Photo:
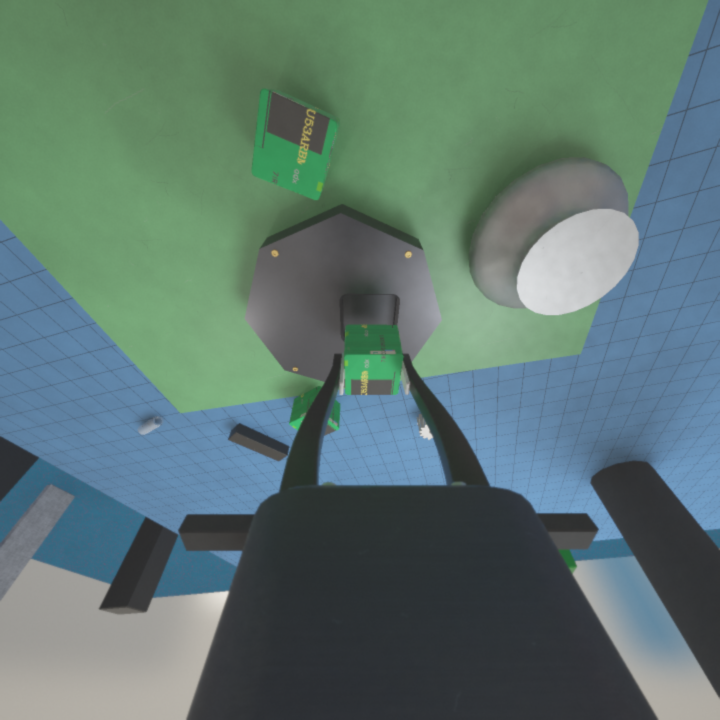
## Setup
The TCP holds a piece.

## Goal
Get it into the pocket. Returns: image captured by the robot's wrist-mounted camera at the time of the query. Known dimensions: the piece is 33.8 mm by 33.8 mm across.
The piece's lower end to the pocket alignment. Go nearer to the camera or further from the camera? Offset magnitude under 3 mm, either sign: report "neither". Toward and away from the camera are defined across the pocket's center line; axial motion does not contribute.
Nearer
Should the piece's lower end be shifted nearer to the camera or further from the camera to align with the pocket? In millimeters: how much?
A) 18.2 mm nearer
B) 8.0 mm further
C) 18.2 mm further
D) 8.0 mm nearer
D
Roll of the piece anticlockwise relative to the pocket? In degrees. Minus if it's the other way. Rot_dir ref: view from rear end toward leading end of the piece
0
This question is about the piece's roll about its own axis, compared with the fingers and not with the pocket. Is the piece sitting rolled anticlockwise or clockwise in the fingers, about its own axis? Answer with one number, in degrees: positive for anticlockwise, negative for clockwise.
0
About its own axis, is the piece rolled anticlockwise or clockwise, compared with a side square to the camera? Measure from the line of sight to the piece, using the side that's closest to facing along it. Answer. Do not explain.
Clockwise
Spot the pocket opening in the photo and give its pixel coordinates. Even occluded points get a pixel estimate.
(369, 319)
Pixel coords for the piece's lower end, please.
(370, 345)
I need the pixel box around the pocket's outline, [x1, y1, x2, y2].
[342, 296, 397, 340]
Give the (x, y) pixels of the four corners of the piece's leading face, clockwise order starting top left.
(346, 324), (397, 325), (393, 363), (346, 363)
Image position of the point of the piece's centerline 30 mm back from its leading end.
(372, 375)
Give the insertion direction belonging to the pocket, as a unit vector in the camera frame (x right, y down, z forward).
[-0.01, -0.65, 0.76]
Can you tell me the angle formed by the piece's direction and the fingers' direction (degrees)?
14 degrees
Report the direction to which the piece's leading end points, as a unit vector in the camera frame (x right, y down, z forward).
[-0.01, -0.65, 0.76]
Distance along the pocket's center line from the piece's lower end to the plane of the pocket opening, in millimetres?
18.6 mm
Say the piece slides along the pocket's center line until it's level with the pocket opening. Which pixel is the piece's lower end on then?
(369, 329)
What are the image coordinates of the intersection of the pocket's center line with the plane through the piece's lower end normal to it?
(370, 335)
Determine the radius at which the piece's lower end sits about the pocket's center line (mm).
8.0 mm
